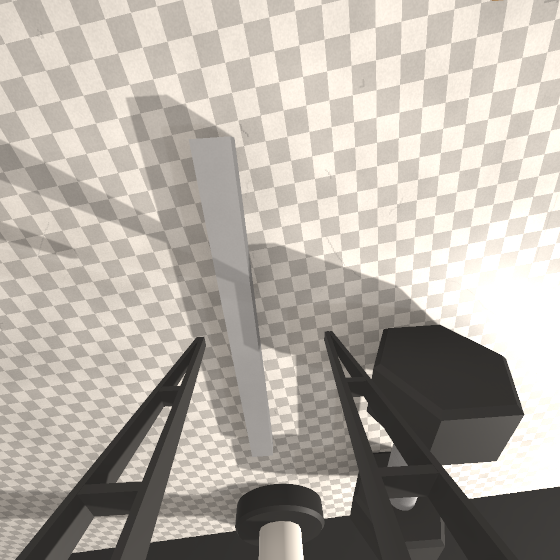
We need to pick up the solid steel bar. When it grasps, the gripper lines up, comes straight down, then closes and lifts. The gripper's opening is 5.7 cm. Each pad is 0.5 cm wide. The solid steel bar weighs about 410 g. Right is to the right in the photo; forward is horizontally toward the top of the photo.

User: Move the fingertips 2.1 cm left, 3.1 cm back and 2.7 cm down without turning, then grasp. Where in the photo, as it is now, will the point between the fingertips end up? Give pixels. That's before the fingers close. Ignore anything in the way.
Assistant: [233, 349]

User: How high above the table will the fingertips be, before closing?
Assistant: 0.8 cm

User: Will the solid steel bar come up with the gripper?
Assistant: Yes

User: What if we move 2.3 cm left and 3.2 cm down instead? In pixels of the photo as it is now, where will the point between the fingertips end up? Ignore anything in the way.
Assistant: [225, 302]

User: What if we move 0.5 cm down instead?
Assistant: [265, 331]

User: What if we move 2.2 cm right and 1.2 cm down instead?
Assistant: [307, 322]

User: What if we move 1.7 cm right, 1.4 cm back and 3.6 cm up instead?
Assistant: [309, 429]
